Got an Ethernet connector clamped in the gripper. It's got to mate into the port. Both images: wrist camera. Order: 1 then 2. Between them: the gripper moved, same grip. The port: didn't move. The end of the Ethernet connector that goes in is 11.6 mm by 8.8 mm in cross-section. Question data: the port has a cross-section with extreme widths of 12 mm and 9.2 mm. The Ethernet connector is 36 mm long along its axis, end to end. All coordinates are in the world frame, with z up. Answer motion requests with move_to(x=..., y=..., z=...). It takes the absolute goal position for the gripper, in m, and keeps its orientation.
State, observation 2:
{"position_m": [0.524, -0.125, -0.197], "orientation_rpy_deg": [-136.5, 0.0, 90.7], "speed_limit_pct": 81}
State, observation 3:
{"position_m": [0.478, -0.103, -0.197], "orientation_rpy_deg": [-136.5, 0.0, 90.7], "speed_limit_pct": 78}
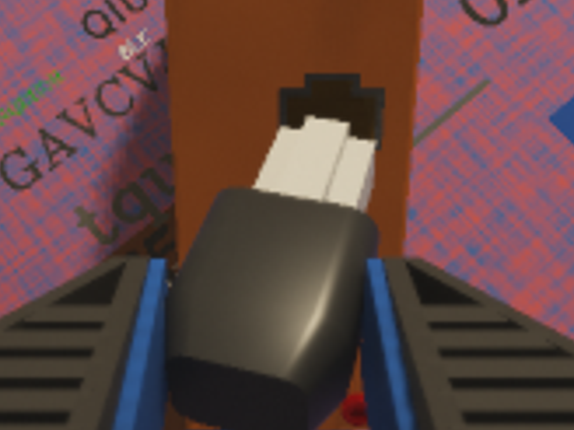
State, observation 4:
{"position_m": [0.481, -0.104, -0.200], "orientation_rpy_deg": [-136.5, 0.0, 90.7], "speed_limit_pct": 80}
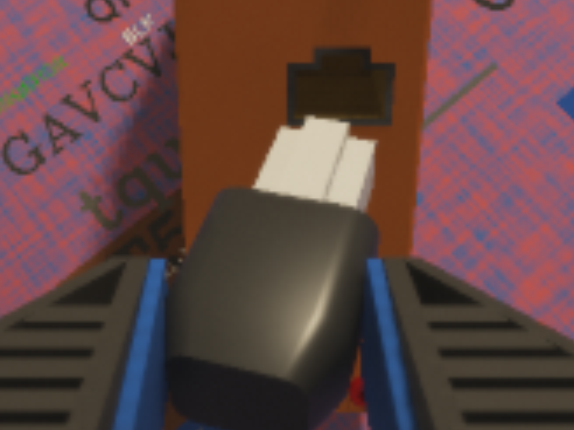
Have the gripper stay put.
move_to(x=0.481, y=-0.104, z=-0.200)

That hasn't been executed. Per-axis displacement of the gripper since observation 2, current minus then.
[-0.043, 0.021, -0.003]

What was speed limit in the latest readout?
80%
